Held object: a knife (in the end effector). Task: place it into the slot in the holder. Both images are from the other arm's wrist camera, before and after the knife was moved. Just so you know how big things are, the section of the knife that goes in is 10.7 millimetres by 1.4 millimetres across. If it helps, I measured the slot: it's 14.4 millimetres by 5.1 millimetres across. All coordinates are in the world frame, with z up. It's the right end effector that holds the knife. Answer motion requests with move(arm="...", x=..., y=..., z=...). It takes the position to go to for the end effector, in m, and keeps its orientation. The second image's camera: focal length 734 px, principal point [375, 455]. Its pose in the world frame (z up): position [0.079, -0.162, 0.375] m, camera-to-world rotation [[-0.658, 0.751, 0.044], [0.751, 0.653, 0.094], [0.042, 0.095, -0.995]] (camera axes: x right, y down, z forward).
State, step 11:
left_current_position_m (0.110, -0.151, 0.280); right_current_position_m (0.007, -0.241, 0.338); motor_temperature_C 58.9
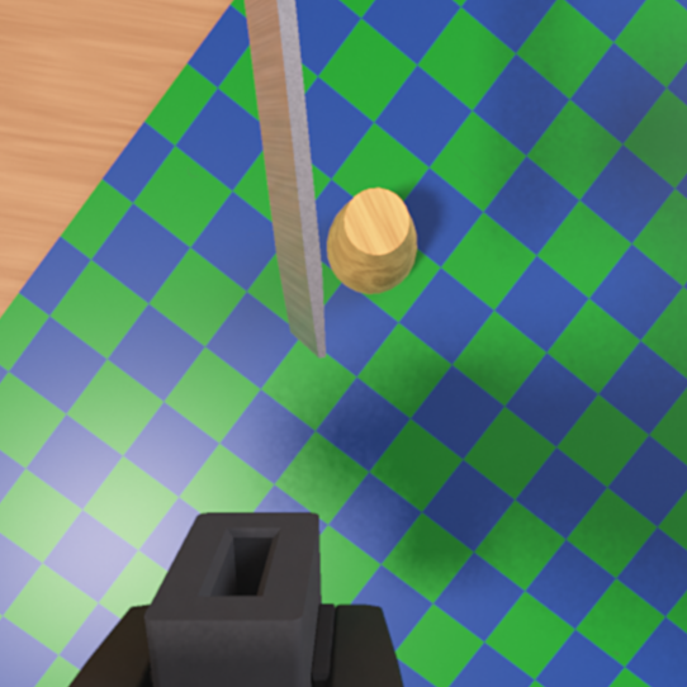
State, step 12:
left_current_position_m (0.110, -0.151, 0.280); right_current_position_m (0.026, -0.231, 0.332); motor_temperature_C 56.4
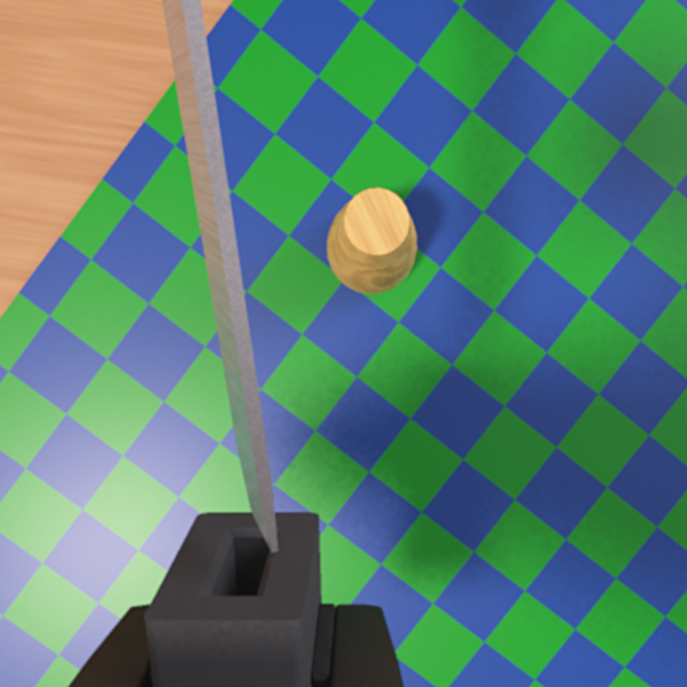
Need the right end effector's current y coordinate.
-0.231

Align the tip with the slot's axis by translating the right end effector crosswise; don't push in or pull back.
move(arm="right", x=0.027, y=-0.234, z=0.329)
